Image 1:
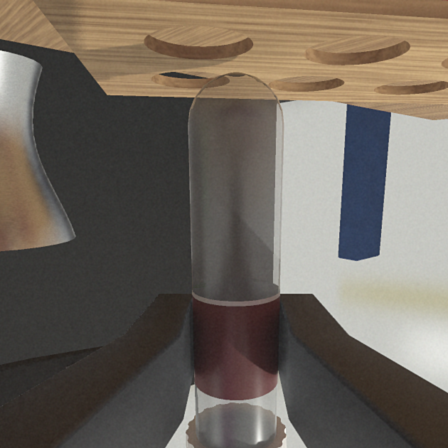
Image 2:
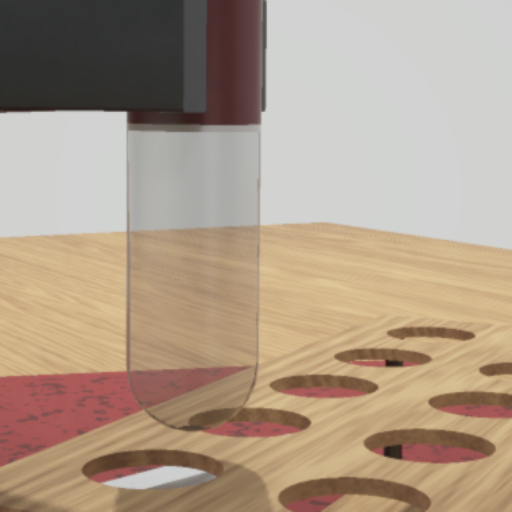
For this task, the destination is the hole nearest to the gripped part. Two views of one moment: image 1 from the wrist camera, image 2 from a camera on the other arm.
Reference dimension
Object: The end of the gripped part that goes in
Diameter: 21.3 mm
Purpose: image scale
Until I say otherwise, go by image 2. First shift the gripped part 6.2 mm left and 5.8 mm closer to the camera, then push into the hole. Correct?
Yes. It's already straight, so go ahead.
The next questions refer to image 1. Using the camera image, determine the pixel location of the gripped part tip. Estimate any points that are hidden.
(236, 74)
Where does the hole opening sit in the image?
(199, 44)
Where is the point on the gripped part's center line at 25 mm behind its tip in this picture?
(236, 192)
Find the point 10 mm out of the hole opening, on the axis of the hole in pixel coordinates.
(200, 97)
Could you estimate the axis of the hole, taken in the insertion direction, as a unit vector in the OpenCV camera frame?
[0.00, -0.97, -0.23]
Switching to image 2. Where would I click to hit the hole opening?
(153, 468)
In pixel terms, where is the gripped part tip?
(192, 428)
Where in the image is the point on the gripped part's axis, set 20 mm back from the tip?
(192, 305)
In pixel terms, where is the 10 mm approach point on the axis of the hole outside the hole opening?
(153, 405)
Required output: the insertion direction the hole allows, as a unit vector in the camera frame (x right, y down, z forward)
[-0.01, 1.00, 0.07]
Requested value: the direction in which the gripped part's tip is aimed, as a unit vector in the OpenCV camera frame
[-0.01, 1.00, 0.07]
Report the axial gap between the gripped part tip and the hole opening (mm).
4.8
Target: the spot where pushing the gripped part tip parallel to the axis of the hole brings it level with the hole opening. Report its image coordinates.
(191, 457)
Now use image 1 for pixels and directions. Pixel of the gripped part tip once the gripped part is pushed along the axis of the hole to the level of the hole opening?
(236, 50)
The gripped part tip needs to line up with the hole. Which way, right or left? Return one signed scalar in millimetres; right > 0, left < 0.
-7.7
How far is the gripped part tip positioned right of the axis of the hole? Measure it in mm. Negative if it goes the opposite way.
7.7
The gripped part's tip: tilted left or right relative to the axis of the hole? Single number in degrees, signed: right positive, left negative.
0
